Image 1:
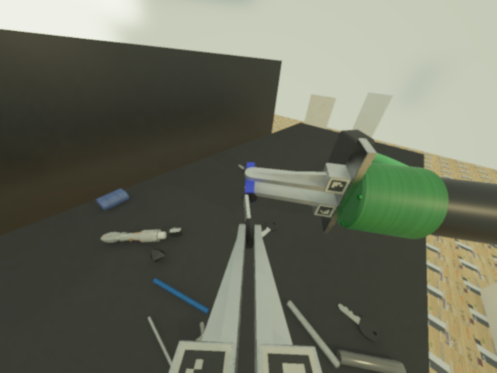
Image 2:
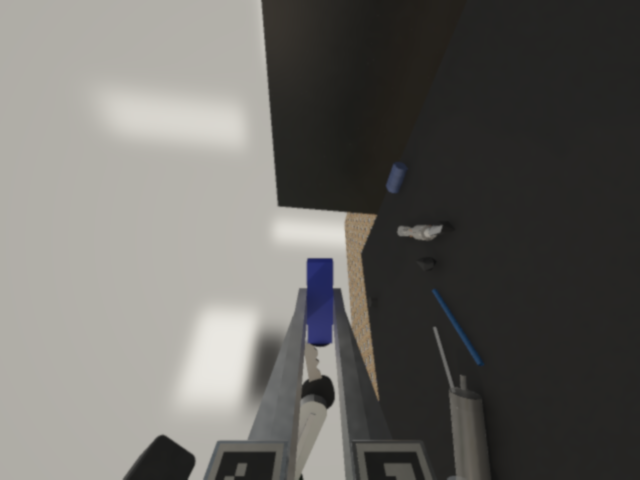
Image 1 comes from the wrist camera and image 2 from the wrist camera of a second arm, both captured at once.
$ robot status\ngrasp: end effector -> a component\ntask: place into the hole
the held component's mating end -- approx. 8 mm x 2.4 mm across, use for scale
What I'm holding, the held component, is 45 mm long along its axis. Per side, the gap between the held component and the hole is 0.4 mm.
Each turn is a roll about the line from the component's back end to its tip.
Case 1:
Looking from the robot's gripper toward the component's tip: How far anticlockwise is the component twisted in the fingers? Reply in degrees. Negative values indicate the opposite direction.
-13
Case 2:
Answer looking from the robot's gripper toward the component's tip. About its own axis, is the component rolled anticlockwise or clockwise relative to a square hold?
clockwise
